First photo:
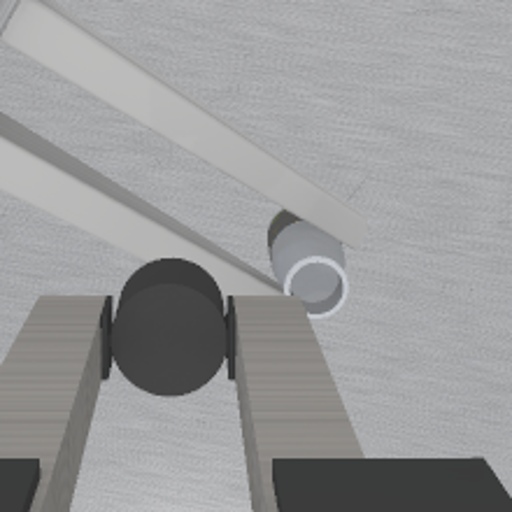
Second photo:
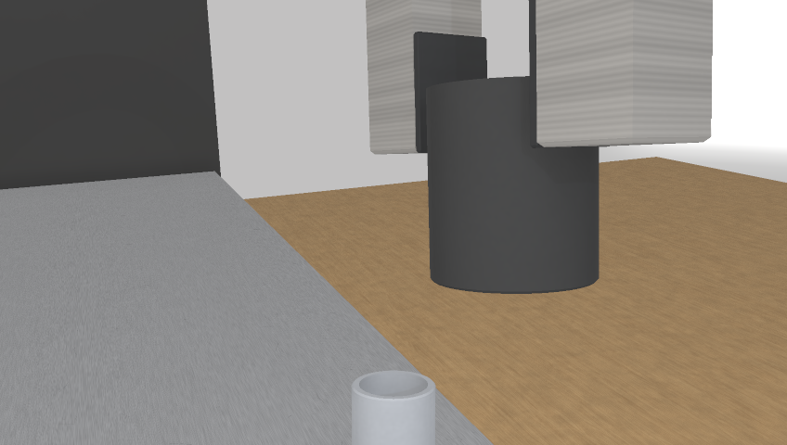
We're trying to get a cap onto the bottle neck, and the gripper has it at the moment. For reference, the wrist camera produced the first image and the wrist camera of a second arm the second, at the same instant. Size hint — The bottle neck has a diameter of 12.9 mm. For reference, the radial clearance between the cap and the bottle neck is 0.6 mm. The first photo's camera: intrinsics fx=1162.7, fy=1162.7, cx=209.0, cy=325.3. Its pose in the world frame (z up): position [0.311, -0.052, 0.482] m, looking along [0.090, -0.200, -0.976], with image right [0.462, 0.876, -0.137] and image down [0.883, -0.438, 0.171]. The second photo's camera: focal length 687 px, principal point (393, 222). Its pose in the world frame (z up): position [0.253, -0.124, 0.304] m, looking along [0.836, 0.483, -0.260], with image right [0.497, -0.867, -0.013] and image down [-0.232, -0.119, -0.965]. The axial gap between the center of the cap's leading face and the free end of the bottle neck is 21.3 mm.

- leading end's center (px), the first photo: (171, 309)
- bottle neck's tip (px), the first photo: (316, 288)
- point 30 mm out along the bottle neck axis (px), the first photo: (328, 328)
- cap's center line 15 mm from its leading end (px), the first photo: (169, 330)
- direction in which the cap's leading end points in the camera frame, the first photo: [-0.02, -0.25, 0.97]
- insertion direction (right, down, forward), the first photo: [0.02, -0.26, 0.97]
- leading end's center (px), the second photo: (512, 278)
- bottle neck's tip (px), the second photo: (393, 383)
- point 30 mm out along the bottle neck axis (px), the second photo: (393, 188)
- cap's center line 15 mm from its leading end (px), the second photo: (511, 147)
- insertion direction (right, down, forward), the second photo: [0.00, 0.99, 0.12]
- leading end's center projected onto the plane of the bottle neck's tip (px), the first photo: (176, 282)

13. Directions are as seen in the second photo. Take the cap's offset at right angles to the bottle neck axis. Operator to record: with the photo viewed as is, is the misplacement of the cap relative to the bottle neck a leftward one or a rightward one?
Rightward

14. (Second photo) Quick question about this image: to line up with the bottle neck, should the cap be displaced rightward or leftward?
It should be displaced leftward.

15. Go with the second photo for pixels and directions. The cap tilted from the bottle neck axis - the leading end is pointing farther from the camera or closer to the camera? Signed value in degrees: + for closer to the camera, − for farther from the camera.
1.4

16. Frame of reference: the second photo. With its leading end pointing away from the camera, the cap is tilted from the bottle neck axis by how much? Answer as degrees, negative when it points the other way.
-1.4

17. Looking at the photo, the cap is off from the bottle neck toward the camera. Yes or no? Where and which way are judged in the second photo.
Yes

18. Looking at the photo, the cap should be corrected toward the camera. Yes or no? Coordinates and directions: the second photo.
No

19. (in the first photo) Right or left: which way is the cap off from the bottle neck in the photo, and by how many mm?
Left, 28 mm

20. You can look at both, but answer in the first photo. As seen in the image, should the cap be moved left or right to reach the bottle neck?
Right
